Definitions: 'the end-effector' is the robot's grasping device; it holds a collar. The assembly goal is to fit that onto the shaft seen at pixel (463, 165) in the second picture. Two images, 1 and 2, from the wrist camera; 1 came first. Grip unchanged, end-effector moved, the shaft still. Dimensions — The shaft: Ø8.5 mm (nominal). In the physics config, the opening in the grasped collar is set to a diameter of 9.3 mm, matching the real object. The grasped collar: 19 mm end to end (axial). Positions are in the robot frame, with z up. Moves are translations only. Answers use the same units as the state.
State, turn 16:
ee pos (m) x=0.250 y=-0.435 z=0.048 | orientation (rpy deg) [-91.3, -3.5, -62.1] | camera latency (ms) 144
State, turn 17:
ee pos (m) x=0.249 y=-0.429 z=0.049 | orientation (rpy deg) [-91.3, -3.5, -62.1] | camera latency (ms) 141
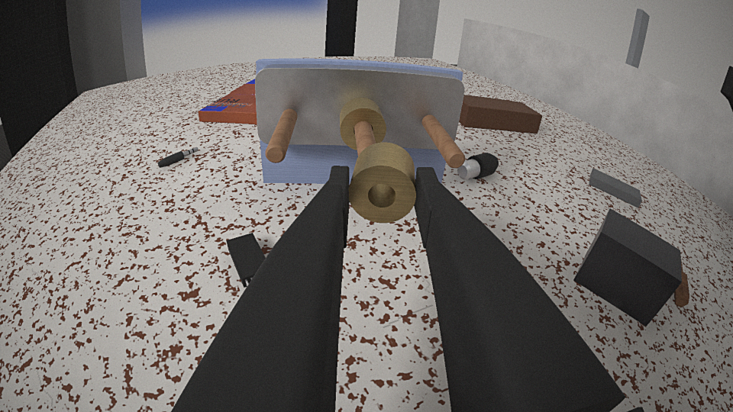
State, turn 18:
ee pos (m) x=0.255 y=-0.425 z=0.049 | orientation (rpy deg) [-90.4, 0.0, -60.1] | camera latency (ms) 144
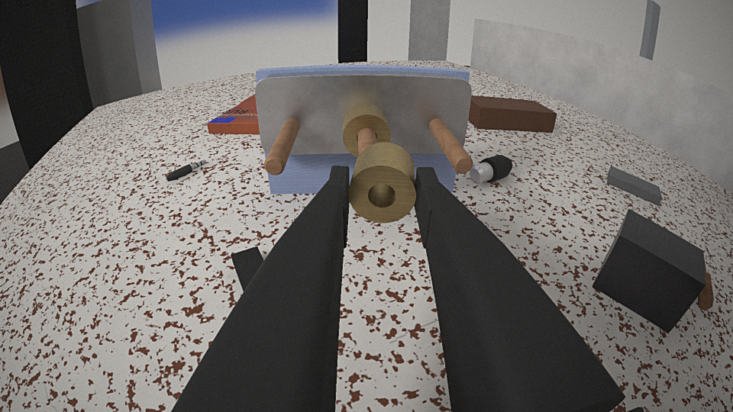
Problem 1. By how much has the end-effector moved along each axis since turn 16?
x=0.005 y=0.010 z=0.001
